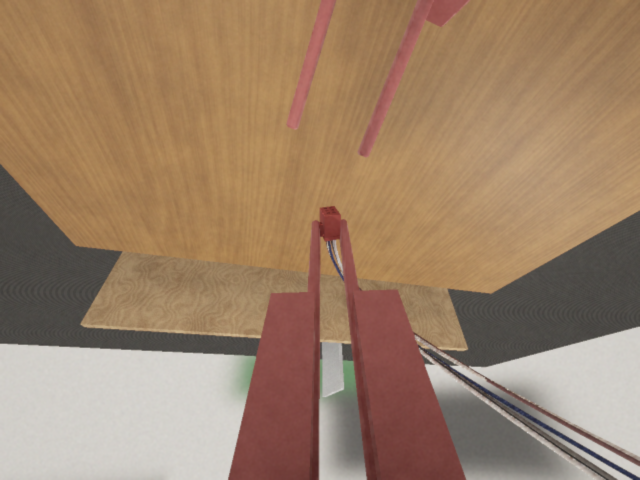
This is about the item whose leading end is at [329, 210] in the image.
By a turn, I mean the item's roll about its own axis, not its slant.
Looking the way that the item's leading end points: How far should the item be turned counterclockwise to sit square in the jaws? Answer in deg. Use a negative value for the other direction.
14
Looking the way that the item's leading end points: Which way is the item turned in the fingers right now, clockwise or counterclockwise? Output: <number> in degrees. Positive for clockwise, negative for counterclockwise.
14
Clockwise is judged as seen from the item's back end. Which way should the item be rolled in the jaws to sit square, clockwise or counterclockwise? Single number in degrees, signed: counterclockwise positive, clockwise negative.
14
